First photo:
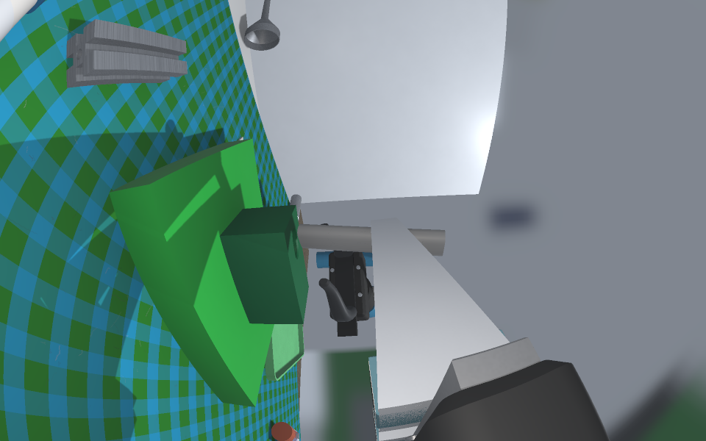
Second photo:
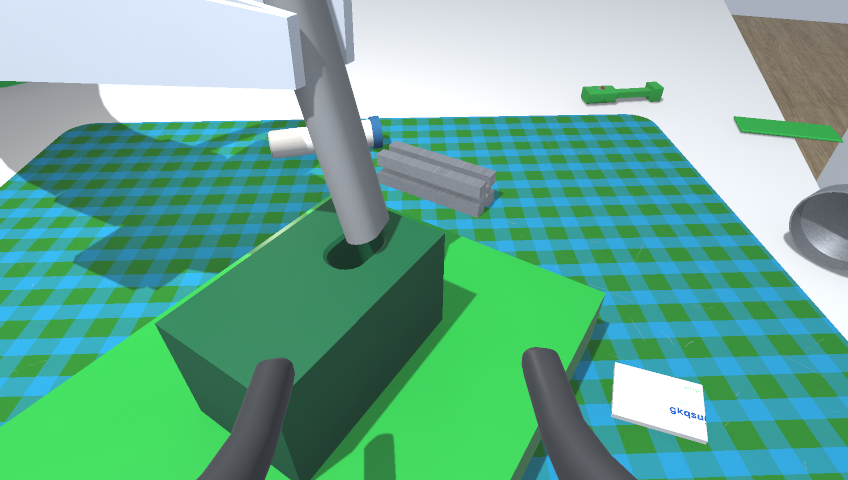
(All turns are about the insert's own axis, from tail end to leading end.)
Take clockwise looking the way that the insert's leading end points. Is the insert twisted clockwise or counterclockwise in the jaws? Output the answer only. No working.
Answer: counterclockwise

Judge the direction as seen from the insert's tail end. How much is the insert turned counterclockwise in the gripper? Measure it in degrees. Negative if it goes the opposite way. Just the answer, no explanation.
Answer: 8.8

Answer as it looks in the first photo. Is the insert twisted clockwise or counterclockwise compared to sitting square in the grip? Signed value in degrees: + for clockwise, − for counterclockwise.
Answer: -8.8

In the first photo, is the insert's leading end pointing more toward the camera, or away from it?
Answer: away

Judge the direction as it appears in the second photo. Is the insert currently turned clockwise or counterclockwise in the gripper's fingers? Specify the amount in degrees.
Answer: 8.8° counterclockwise
